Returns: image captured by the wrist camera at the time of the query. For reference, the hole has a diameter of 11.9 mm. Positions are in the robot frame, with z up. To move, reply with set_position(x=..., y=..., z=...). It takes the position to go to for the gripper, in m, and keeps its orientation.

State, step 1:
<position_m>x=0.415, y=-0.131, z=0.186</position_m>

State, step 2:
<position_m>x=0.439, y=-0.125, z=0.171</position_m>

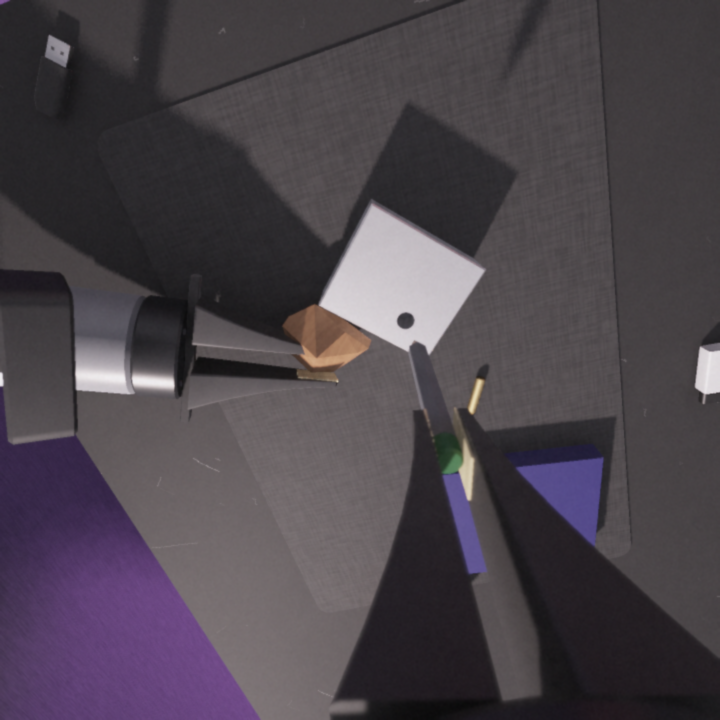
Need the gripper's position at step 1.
x=0.415, y=-0.131, z=0.186
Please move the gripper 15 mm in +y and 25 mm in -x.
set_position(x=0.414, y=-0.110, z=0.171)
